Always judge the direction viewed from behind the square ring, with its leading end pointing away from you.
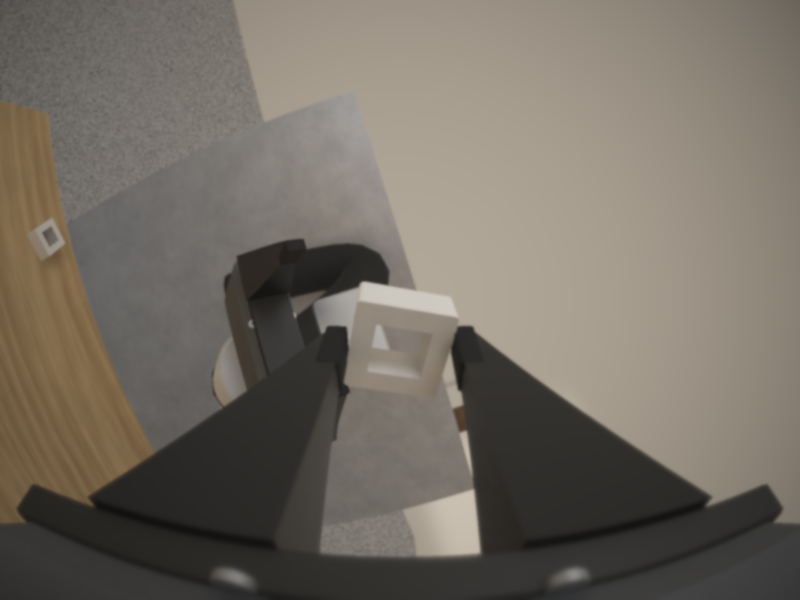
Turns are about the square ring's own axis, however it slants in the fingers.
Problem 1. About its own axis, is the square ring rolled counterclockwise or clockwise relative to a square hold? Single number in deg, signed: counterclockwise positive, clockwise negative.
-11
